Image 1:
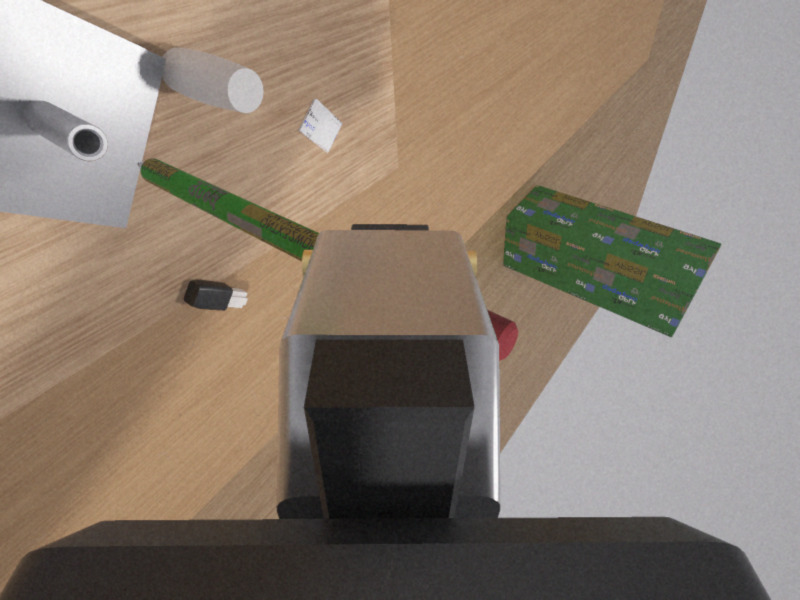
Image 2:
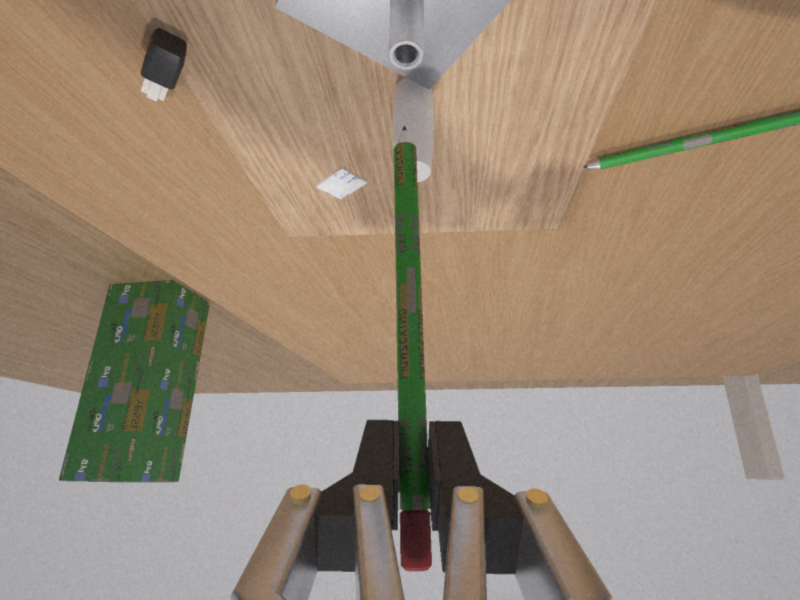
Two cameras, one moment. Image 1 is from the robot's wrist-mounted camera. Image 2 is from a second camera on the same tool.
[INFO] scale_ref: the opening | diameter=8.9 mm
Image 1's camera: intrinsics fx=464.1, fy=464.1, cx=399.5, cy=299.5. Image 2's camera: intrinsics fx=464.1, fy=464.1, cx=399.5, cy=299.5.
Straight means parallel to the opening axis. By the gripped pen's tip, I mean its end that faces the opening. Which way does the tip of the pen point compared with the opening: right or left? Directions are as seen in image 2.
Left
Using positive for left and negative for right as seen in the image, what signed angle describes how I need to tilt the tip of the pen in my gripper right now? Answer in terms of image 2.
-2°
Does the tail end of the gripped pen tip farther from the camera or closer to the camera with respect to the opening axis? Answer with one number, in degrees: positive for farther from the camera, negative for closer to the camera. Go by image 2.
0
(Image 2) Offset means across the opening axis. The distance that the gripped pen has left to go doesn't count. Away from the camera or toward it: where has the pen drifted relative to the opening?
Away from it
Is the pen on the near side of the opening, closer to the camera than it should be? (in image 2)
No
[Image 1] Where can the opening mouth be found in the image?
(88, 142)
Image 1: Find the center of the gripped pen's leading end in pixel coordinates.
(138, 163)
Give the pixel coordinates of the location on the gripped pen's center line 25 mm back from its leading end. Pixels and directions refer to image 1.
(176, 182)
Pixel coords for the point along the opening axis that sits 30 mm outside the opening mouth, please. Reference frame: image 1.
(126, 164)
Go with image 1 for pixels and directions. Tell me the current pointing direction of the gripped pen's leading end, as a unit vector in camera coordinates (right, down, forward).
[-0.77, -0.38, 0.51]
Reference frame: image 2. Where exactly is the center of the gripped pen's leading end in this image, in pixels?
(404, 127)
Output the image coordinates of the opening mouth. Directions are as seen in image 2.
(406, 55)
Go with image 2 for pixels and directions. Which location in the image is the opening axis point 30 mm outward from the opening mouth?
(405, 116)
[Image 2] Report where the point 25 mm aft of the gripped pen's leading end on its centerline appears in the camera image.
(405, 183)
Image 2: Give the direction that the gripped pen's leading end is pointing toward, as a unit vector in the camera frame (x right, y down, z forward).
[-0.02, -0.93, 0.36]
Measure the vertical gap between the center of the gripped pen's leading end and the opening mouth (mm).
32.3
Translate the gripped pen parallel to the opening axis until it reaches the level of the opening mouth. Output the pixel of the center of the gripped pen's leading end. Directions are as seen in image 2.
(405, 62)
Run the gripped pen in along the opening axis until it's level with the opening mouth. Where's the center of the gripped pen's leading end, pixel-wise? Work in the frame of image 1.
(96, 141)
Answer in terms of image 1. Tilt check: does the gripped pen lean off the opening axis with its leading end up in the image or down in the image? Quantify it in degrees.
1° down
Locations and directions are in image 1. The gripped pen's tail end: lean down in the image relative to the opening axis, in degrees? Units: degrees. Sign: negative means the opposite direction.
-1
